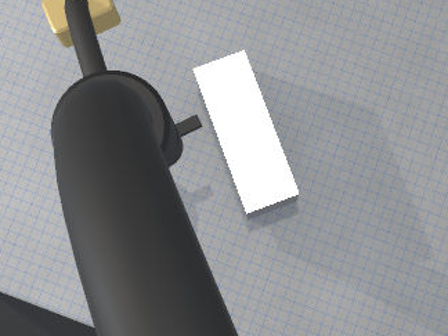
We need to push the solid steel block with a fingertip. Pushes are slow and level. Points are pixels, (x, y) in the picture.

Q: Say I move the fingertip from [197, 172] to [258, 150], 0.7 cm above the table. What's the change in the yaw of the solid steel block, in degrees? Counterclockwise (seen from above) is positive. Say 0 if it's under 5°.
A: 18

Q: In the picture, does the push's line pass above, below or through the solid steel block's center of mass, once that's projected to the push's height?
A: Below it

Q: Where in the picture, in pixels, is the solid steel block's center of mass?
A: [246, 136]

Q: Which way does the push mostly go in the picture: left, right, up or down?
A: right
